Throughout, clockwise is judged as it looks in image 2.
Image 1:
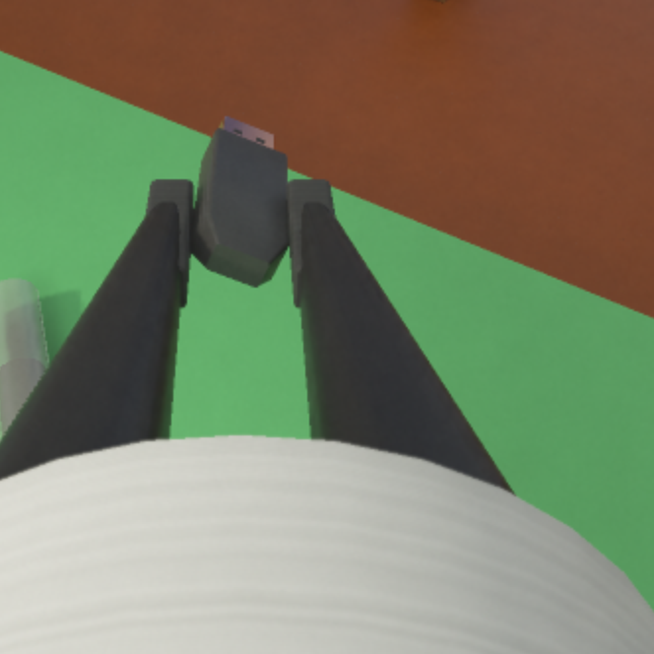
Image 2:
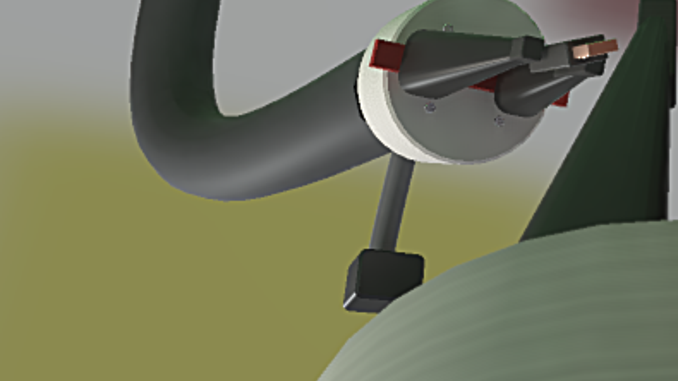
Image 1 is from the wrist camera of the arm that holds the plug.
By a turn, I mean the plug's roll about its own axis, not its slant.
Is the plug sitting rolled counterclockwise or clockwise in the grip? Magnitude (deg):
Counterclockwise, 23 deg
